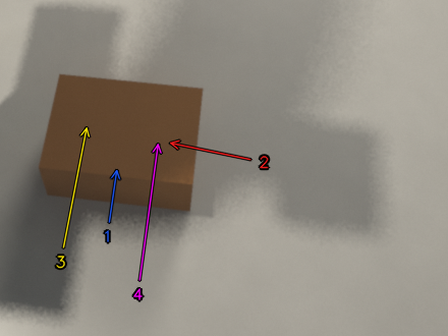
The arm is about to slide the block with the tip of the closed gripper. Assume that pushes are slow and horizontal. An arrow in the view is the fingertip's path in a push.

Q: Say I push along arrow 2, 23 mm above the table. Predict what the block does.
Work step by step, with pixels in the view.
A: The push goes from (250, 159) to (170, 143).
In the view, it goes mostly left.
The center of mass is at (124, 142). Projected to the push's height, it's at (123, 133).
The push's line passes through the center of mass.
Pushing left, through the center of mass, slides it with almost no turn.
Answer: It slides along with almost no turn.
